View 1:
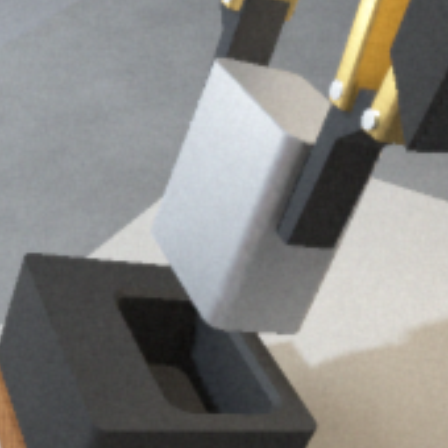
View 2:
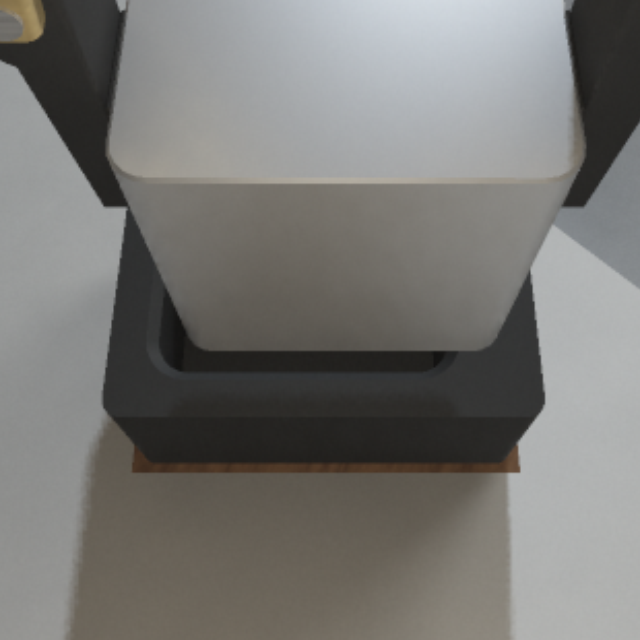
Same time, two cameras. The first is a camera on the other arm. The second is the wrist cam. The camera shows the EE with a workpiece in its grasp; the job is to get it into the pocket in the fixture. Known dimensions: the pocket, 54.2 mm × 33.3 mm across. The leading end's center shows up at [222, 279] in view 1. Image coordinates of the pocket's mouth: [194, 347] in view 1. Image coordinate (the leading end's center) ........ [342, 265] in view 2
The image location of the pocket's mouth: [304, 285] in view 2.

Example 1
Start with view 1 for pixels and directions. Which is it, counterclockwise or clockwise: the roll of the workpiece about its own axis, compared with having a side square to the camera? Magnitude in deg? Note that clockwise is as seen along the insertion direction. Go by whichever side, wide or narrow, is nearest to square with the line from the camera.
35° counterclockwise
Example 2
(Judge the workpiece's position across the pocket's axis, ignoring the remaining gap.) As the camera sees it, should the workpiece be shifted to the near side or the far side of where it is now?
the near side
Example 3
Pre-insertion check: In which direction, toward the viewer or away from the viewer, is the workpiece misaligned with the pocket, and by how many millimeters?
Away from the viewer, 8.6 mm
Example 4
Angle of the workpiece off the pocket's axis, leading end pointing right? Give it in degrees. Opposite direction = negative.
-1
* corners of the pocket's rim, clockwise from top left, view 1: [113, 289], [210, 296], [282, 409], [175, 408]
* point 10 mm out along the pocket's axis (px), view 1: [206, 319]
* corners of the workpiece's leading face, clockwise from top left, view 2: [199, 188], [484, 188], [498, 349], [186, 349]
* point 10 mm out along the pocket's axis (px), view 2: [302, 263]
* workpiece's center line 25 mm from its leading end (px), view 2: [343, 195]
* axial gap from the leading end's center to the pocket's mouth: 19.3 mm
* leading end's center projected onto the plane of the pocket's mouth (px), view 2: [342, 307]
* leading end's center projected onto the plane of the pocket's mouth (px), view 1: [199, 333]
